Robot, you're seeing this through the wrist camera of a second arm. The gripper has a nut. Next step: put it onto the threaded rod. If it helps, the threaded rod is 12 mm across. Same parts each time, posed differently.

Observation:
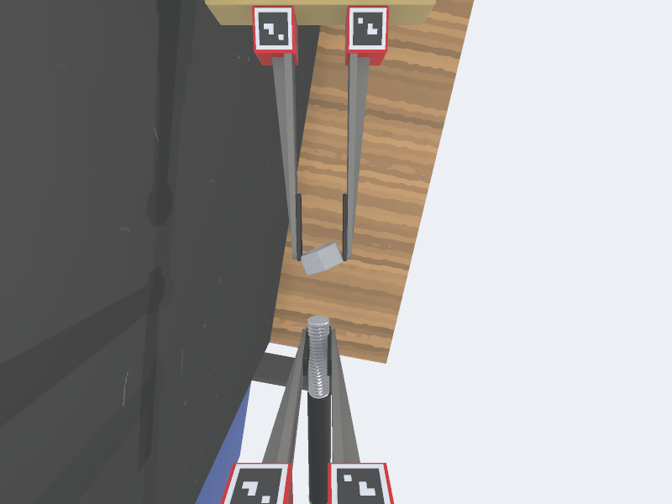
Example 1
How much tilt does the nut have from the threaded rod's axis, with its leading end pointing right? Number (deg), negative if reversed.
21
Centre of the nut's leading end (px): (325, 266)
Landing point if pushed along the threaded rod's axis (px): (325, 319)

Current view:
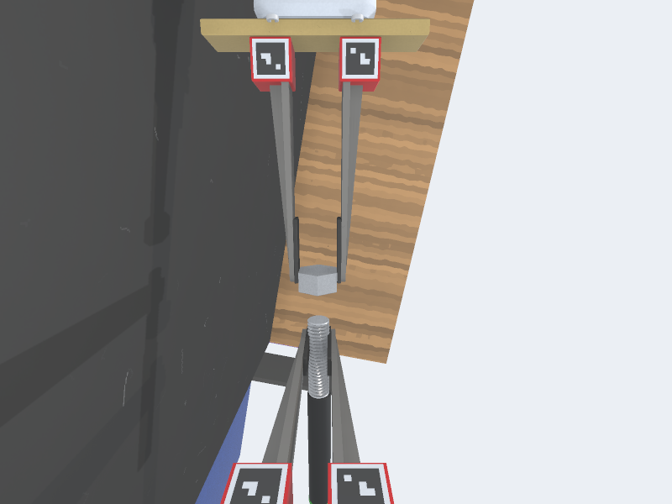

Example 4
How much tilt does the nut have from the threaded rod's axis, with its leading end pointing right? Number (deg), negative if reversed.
0
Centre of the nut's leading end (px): (318, 288)
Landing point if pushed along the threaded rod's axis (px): (318, 319)

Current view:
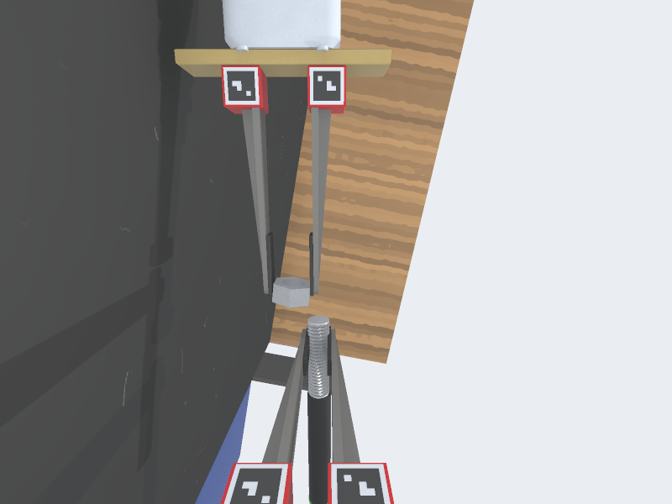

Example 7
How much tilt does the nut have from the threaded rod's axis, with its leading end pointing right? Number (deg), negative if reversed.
-7
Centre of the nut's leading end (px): (291, 300)
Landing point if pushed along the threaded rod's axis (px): (291, 314)

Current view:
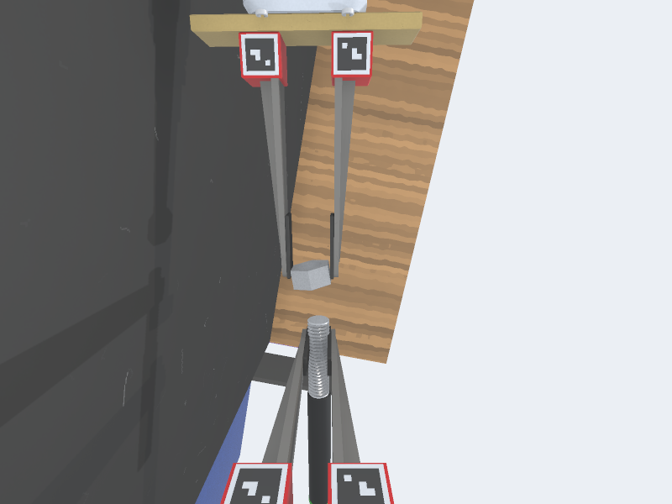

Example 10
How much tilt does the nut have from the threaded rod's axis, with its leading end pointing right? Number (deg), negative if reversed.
9
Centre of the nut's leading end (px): (313, 283)
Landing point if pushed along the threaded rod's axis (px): (313, 317)

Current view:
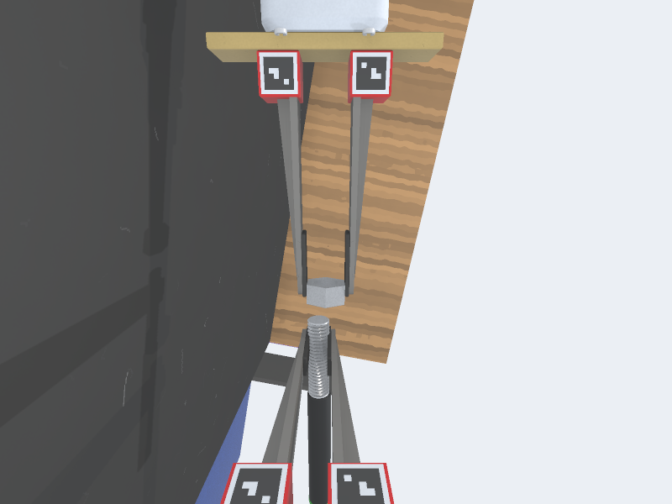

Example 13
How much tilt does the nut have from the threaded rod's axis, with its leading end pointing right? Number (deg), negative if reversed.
-1
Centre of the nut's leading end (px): (325, 301)
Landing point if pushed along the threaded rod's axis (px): (325, 320)

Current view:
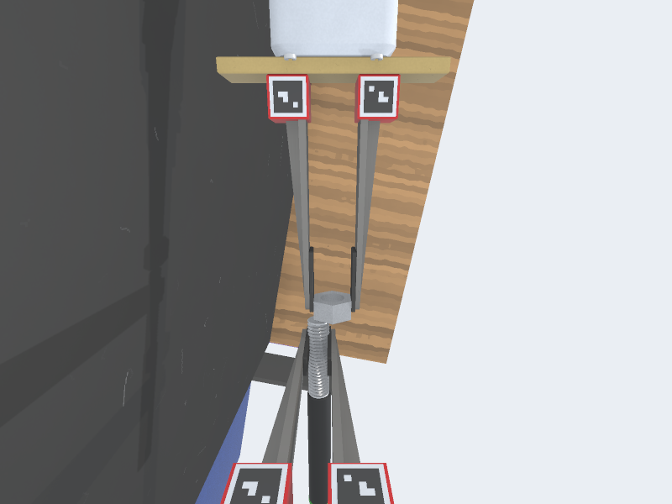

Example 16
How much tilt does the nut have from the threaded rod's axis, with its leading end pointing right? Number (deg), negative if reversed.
0
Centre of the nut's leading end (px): (332, 315)
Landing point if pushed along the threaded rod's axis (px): (332, 319)

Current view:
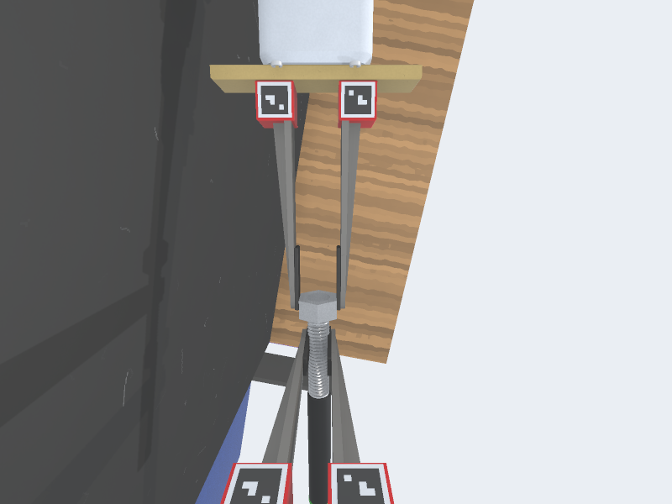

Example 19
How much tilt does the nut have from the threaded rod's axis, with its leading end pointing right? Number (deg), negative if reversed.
0
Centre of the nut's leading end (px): (318, 315)
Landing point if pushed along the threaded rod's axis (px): (318, 319)

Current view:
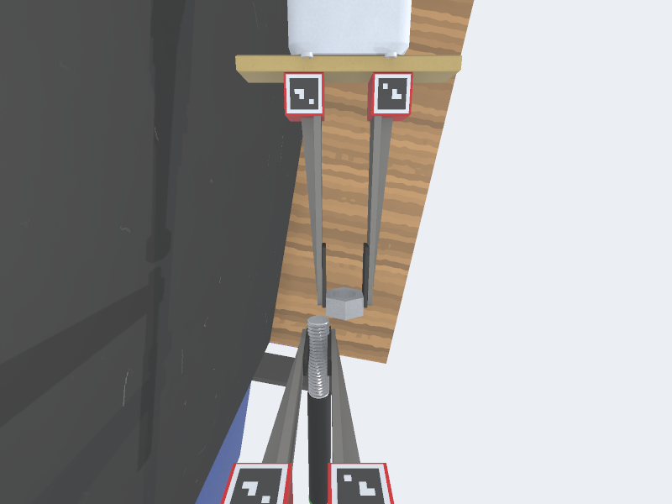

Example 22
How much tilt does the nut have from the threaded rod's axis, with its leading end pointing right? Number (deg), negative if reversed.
0
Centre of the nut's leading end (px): (344, 311)
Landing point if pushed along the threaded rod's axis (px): (344, 318)
